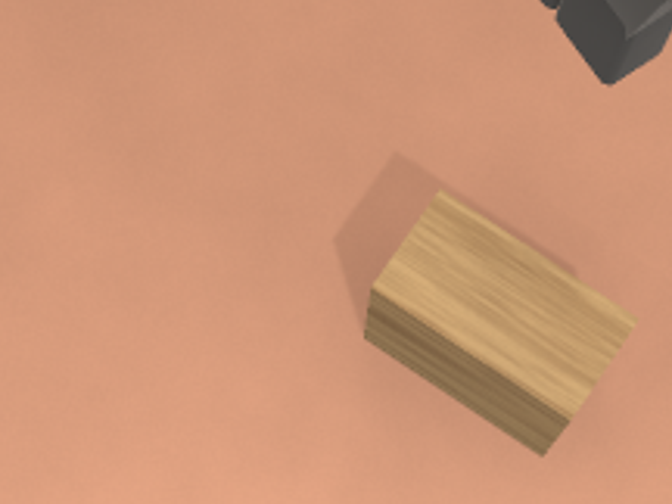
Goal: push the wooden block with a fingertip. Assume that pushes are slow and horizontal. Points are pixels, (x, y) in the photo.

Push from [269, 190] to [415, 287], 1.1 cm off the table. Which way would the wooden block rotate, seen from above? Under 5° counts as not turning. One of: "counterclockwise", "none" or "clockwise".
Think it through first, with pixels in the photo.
In the photo, it goes mostly right.
The center of mass is at [493, 329]. Projected to the push's height, it's at [490, 337].
The push's line passes through the center of mass.
Pushing right, through the center of mass, slides it with almost no turn.
Answer: none
